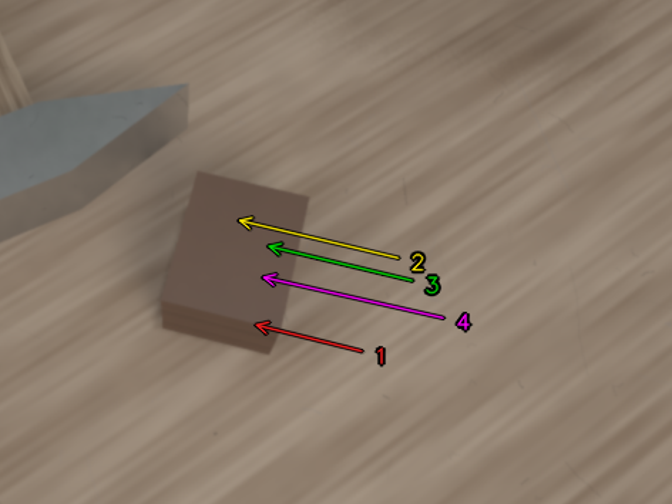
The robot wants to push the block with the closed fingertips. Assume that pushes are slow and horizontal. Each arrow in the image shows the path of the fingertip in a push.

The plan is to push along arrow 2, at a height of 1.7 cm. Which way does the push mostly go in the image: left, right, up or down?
left

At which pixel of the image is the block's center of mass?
[234, 264]

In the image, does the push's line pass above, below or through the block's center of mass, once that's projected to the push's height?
Above it

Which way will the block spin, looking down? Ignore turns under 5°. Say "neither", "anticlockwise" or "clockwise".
anticlockwise
